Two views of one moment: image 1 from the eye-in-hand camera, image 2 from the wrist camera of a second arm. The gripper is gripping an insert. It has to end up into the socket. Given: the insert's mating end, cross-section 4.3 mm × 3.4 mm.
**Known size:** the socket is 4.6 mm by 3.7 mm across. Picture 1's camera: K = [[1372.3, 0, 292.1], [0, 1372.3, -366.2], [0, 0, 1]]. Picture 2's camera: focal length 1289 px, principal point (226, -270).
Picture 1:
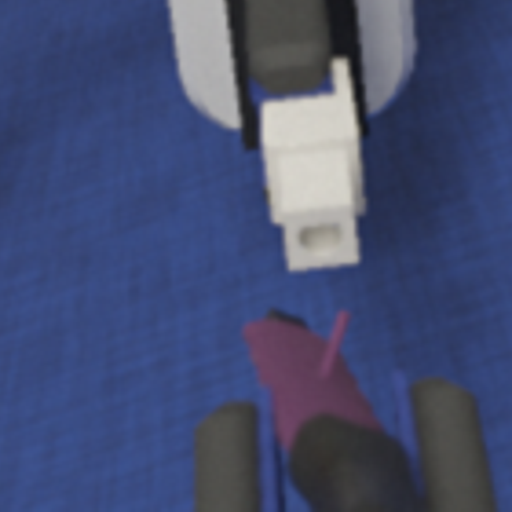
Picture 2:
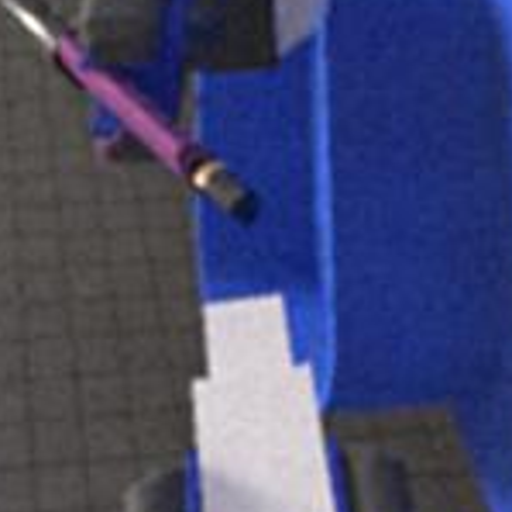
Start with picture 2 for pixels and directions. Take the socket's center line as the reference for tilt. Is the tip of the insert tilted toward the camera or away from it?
toward
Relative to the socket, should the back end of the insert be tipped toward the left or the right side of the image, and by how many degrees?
Toward the right side, 28 degrees
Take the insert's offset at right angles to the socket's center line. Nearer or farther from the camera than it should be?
nearer
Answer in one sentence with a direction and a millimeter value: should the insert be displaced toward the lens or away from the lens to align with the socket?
It should be displaced 5 mm away from the lens.
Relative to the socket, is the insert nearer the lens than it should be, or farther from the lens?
Nearer
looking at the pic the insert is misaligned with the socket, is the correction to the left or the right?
to the left
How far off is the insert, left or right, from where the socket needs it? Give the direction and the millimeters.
1 mm right
